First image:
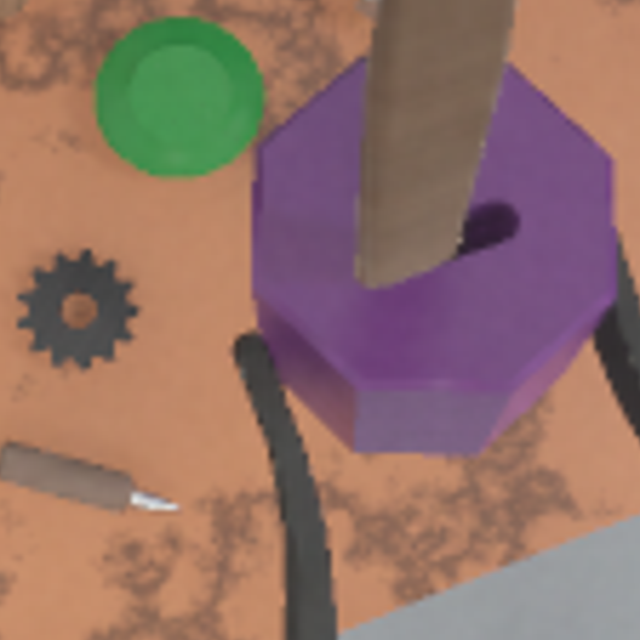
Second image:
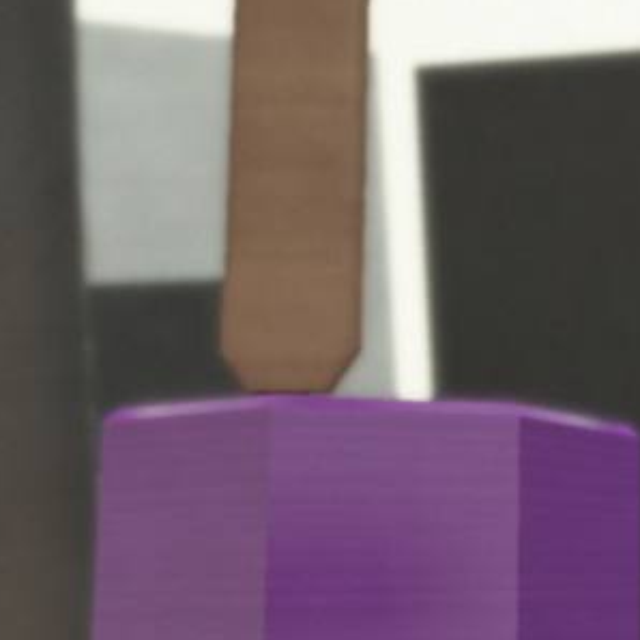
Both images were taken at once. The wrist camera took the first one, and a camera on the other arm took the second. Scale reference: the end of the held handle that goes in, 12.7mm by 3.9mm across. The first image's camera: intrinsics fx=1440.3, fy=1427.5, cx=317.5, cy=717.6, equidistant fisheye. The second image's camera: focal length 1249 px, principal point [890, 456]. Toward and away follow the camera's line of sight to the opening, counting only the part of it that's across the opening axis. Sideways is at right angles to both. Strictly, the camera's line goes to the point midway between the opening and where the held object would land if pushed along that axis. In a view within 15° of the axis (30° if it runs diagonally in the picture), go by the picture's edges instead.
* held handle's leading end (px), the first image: [404, 269]
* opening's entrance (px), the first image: [463, 232]
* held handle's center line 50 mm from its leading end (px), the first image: [431, 98]
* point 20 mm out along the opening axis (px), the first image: [479, 174]
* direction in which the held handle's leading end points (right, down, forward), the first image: [0.01, 0.00, 1.00]
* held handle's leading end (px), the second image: [290, 392]
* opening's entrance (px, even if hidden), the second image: [399, 424]
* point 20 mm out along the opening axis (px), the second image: [403, 219]
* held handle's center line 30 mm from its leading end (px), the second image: [300, 82]
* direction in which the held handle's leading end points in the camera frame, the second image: [0.02, 0.99, -0.10]
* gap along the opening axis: 2.8 mm
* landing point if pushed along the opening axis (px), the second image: [289, 422]
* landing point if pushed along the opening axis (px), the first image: [403, 276]

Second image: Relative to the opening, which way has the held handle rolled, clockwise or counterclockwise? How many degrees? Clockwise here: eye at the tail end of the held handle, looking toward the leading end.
counterclockwise, 1°

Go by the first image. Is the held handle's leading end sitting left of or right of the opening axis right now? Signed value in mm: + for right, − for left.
-6.1

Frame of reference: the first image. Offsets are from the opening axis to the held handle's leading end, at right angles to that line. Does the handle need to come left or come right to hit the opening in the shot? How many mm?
Right, 6.1 mm
